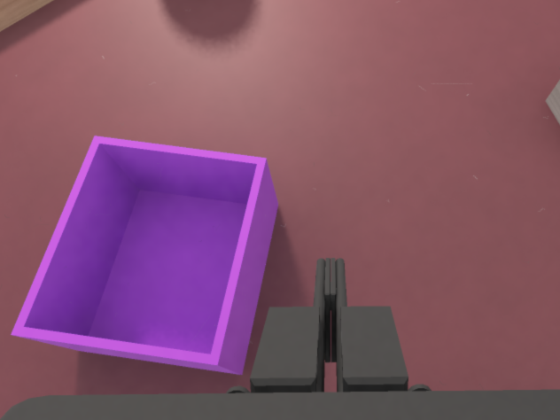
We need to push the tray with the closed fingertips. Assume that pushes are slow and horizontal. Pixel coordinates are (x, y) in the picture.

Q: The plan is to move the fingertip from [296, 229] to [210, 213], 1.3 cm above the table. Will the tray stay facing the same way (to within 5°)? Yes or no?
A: No
